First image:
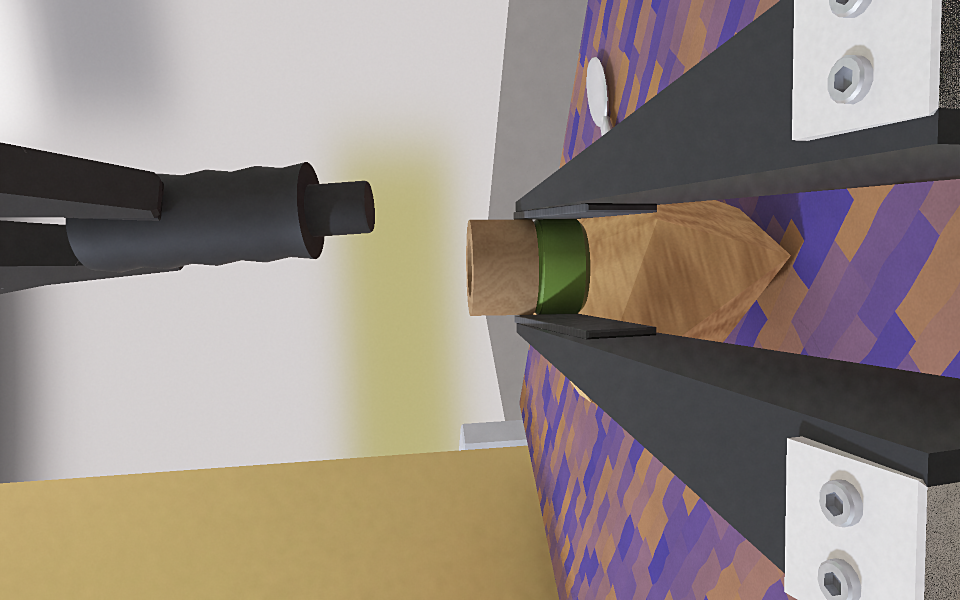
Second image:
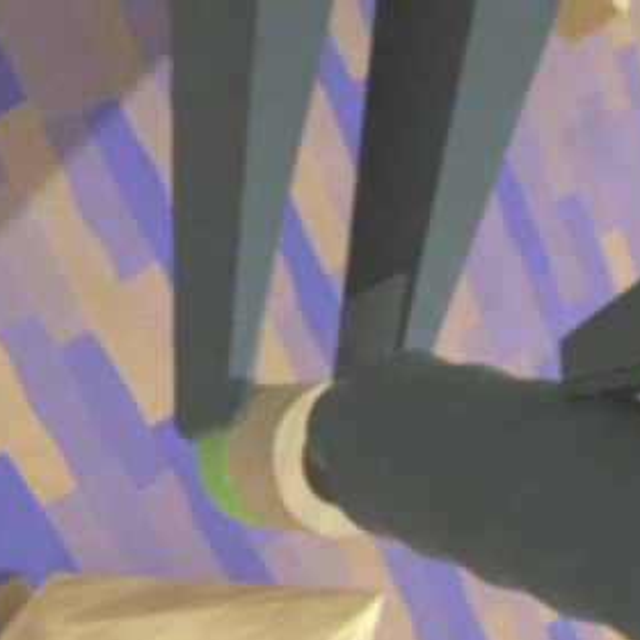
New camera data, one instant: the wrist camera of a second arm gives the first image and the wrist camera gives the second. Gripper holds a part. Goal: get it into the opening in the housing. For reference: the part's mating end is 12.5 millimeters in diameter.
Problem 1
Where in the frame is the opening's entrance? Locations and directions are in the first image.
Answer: (469, 268)

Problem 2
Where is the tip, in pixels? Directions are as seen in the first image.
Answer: (369, 206)

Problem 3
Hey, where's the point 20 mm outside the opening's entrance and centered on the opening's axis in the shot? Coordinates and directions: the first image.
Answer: (386, 269)

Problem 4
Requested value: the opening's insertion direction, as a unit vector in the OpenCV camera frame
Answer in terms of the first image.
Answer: [1.00, -0.02, 0.09]

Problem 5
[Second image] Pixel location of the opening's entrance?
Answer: (342, 460)

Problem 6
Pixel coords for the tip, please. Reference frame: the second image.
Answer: (345, 426)

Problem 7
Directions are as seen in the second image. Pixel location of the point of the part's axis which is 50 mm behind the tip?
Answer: (605, 510)

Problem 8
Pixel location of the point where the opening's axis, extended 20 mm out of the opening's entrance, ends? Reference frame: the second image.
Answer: (418, 464)

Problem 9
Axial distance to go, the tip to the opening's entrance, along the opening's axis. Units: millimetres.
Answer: 23.6 mm

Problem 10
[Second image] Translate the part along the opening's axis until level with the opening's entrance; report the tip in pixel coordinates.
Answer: (258, 425)

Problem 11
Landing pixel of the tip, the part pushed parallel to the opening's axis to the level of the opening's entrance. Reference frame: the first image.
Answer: (468, 206)

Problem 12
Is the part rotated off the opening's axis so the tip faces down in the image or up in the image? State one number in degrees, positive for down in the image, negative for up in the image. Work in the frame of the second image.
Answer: -9

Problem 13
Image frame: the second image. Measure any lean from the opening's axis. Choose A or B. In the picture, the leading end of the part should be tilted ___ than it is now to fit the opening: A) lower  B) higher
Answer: A

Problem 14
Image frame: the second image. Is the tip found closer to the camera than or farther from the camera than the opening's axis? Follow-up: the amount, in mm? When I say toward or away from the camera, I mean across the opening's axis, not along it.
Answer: closer, 14.2 mm

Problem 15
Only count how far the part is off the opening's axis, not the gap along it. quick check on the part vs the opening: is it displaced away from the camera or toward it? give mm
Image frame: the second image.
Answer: toward the camera, 14.2 mm

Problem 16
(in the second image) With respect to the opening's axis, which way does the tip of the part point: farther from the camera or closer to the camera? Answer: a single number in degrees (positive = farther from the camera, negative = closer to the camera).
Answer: 0

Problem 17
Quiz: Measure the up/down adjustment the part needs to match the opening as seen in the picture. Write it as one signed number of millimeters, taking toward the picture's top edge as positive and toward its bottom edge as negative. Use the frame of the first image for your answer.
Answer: -14.9 mm
